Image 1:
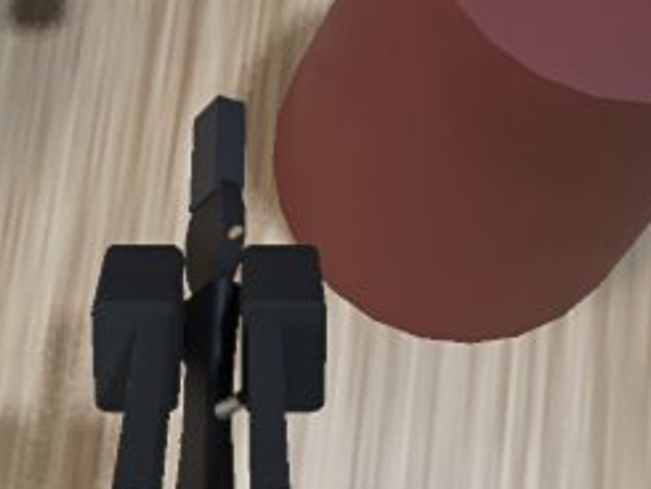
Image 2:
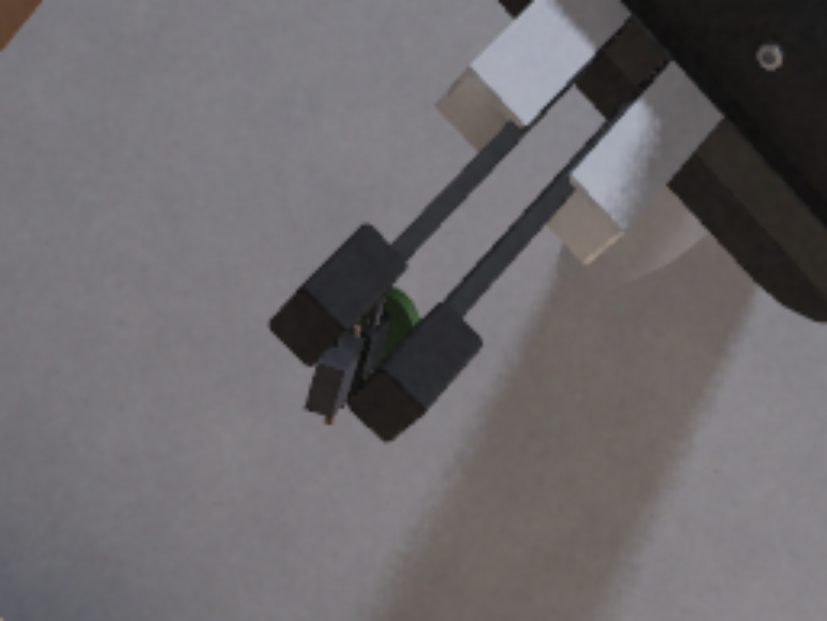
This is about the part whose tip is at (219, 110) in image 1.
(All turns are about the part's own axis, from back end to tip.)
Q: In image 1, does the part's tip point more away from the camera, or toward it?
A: Away
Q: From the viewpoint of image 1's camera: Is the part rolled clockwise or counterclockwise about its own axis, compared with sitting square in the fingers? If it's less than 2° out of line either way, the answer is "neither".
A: Clockwise
